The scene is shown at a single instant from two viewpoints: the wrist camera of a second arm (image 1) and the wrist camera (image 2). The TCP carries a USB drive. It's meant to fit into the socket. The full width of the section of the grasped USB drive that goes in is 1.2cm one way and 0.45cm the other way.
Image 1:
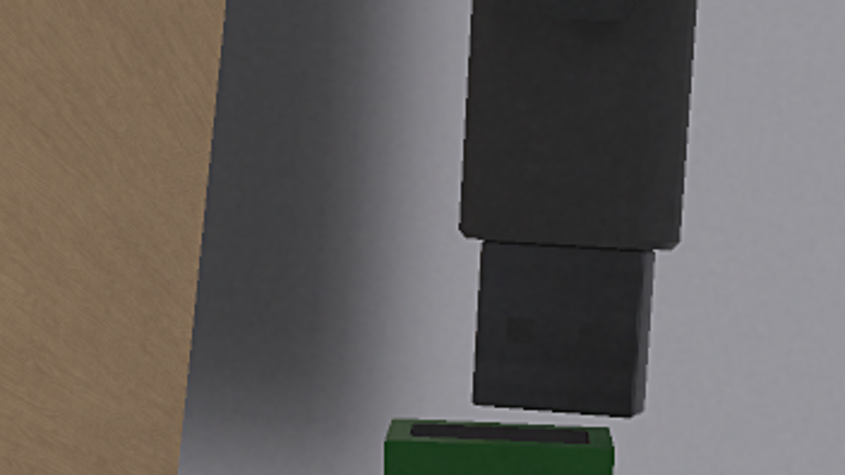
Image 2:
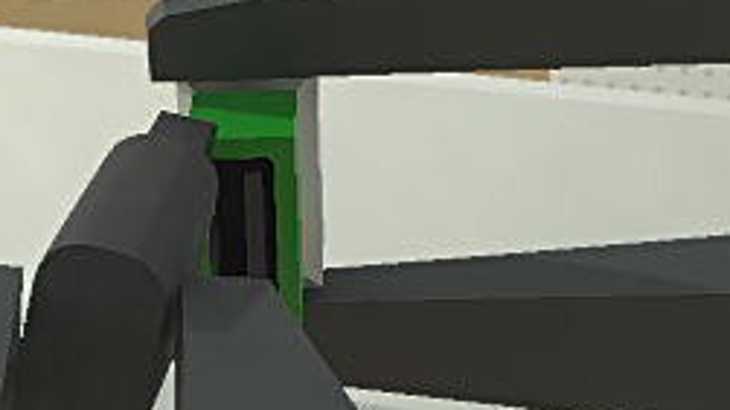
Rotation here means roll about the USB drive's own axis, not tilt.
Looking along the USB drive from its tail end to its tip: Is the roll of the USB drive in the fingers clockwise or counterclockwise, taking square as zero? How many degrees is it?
Clockwise, 9°
